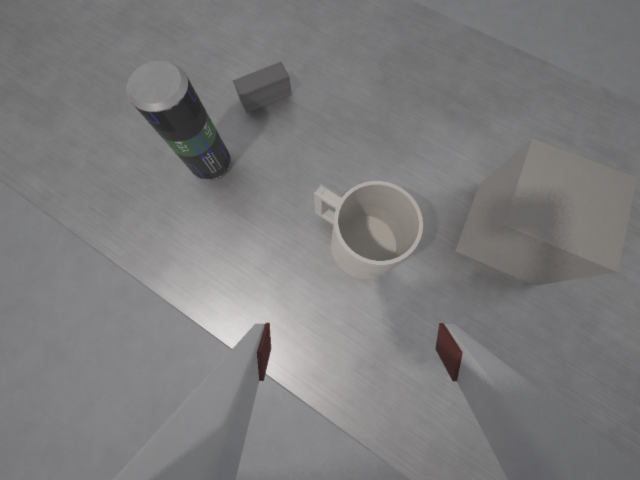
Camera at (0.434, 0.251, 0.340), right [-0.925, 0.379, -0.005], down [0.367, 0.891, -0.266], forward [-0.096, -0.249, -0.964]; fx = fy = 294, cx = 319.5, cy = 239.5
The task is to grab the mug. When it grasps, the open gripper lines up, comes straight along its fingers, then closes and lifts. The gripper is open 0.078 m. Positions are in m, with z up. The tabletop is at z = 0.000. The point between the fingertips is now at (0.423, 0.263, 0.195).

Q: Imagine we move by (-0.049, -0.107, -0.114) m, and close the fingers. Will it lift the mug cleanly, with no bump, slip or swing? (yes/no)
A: yes

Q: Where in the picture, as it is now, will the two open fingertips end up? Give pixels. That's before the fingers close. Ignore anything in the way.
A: (301, 200) and (383, 200)
